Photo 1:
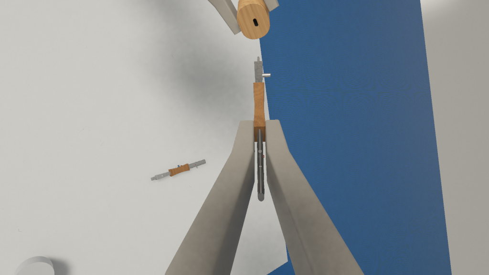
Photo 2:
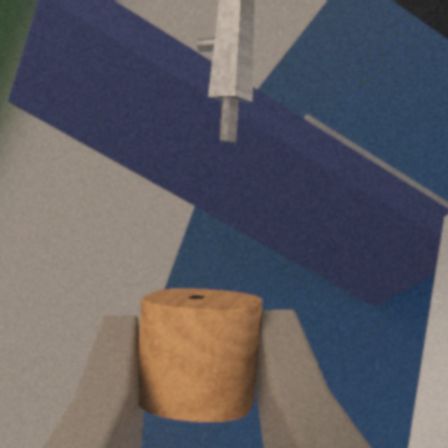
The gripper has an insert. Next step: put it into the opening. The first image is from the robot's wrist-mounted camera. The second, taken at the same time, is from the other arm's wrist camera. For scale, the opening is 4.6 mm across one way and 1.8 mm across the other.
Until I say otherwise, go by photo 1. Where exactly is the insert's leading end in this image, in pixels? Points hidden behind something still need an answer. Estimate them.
(258, 59)
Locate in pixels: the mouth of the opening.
(255, 22)
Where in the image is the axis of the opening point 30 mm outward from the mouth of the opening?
(255, 51)
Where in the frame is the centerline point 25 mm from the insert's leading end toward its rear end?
(258, 89)
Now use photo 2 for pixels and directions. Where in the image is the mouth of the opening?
(196, 297)
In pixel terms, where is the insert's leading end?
(227, 141)
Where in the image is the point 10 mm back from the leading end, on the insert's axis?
(232, 72)
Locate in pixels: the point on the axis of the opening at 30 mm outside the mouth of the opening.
(208, 87)
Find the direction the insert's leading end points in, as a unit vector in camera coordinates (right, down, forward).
[-0.05, 0.97, 0.23]
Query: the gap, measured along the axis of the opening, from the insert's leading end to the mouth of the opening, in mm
23.5
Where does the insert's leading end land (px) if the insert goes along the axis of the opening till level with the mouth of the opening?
(218, 291)
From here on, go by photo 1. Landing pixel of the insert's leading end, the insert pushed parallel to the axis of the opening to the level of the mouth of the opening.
(257, 37)
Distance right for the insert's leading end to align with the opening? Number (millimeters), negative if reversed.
-1.2
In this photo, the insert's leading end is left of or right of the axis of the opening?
Right
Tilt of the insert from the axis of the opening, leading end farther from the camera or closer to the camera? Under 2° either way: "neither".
neither
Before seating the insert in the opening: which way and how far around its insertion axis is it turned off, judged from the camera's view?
clockwise 18.0°
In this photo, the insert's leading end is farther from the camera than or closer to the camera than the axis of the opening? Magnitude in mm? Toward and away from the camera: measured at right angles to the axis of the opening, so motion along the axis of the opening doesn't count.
9.0 mm farther
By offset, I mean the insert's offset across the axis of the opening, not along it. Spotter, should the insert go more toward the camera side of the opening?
Yes
